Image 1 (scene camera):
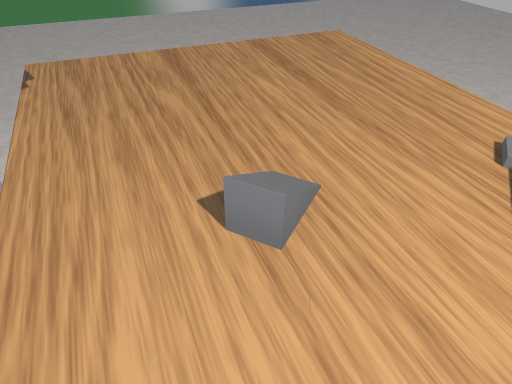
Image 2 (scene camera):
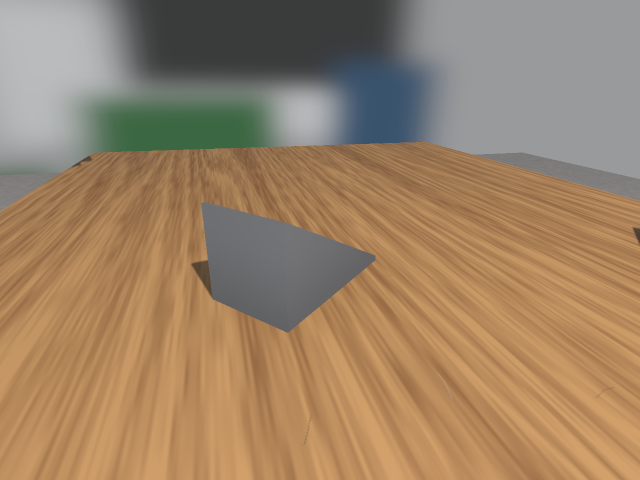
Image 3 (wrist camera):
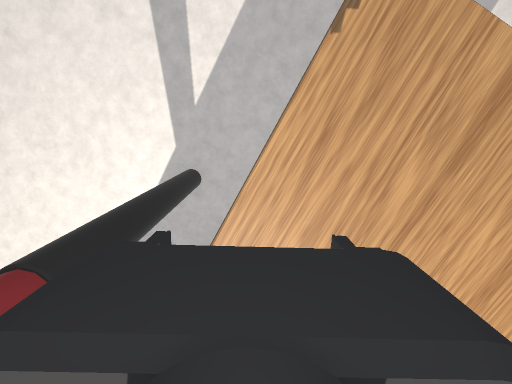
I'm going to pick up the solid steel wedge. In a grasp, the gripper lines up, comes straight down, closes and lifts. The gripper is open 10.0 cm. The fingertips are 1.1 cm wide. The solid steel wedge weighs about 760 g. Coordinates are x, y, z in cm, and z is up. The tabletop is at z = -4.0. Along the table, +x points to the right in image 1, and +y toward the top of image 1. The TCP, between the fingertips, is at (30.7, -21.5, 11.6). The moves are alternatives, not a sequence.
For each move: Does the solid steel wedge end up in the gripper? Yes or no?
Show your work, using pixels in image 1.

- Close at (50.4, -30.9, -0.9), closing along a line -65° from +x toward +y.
Open fingertips: (200, 166) and (255, 253)
Their height above the table: 3.1 cm
Way in: clear.
The fingers overlap it by 1.6 cm from their tips.
They meet a corner or a slope.
That's too steep for friction to hold.
Answer: No

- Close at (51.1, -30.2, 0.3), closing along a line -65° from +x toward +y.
Open fingertips: (208, 149) and (266, 231)
Their height above the table: 4.3 cm
Way in: clear.
The fingers overlap it by 0.5 cm from their tips.
They meet a corner or a slope.
That's too steep for friction to hold.
Answer: No
